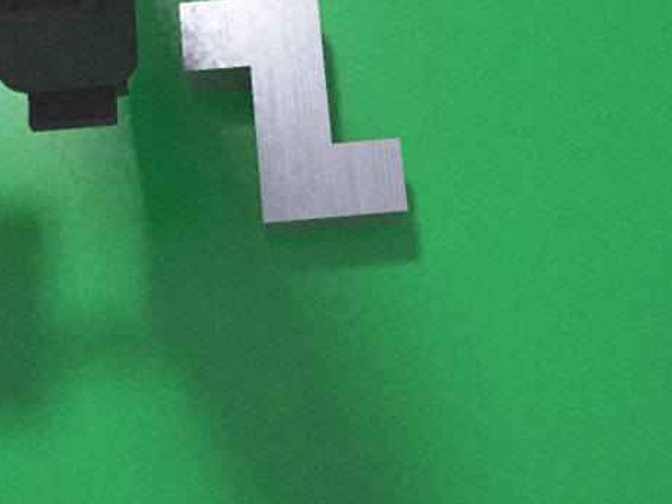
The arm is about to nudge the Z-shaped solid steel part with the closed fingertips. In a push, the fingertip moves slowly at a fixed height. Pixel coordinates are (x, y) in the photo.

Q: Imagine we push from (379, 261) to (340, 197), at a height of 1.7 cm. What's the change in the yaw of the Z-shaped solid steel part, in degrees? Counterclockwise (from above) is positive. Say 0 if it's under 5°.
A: 0
